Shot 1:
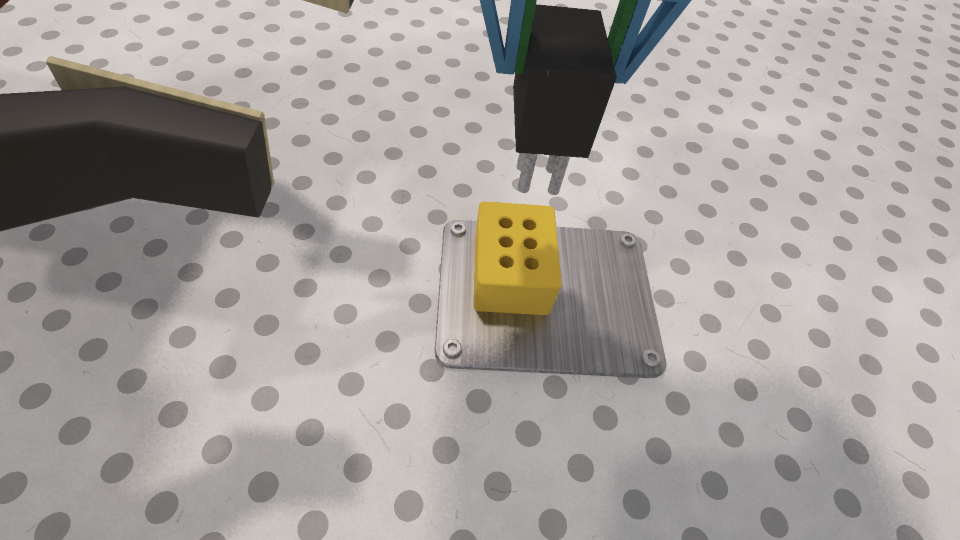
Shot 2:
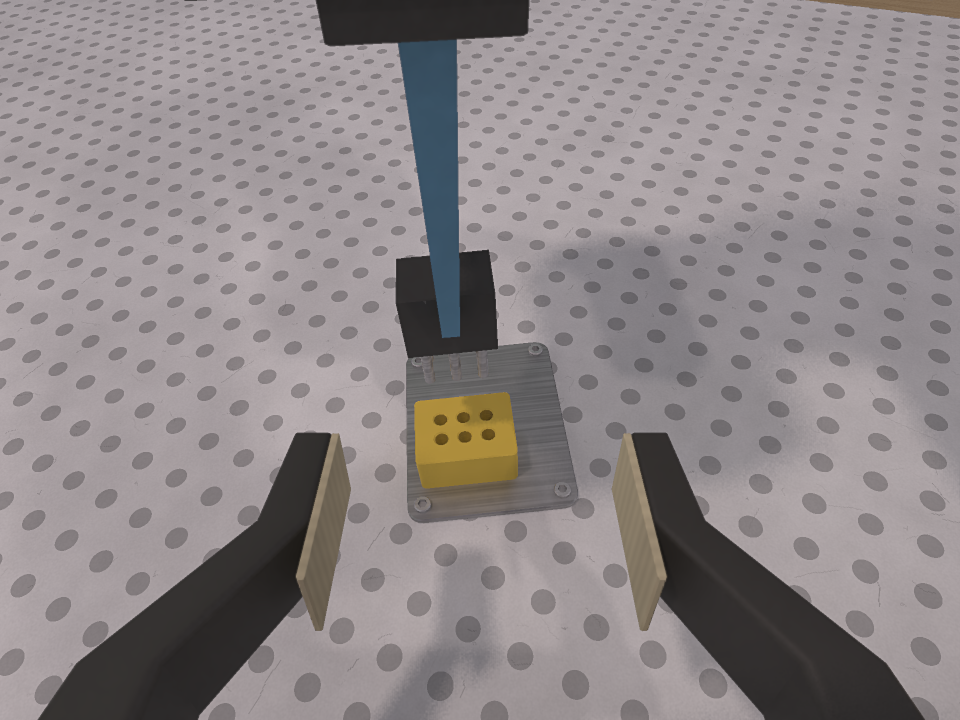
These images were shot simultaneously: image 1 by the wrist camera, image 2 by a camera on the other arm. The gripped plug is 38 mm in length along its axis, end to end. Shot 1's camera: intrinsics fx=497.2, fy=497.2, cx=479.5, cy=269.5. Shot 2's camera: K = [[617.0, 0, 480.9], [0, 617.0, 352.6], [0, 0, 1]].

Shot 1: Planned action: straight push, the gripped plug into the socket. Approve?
Yes. It's lined up and straight, so slide it straight in.
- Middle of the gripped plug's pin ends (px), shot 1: [536, 168]
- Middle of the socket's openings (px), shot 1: [518, 241]
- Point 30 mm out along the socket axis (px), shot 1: [535, 175]
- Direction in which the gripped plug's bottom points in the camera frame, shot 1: [-0.09, 0.57, 0.82]
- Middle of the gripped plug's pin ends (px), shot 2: [456, 366]
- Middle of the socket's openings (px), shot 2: [464, 426]
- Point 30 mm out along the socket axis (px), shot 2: [457, 371]
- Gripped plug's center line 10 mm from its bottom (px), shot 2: [453, 345]
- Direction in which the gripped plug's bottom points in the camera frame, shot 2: [0.05, 0.65, 0.76]
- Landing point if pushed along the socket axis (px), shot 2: [463, 426]
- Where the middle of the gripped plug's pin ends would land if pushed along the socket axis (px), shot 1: [518, 241]
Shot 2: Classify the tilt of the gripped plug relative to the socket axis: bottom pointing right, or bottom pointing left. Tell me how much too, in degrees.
0 deg
